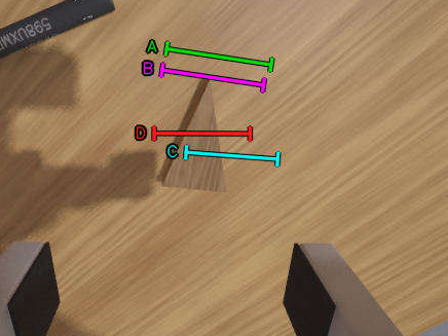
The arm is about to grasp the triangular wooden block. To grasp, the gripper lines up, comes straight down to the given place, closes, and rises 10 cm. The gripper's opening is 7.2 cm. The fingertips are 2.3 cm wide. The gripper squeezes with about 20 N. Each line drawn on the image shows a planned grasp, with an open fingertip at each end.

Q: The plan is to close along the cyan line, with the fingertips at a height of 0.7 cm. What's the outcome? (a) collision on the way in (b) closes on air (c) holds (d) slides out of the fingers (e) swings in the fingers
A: a
